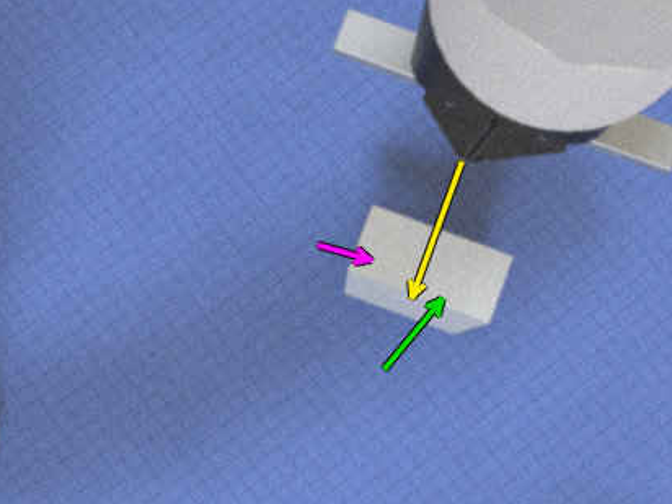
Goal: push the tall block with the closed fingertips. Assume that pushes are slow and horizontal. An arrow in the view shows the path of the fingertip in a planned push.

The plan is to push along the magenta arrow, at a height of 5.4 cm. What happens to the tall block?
It slides along with almost no turn.
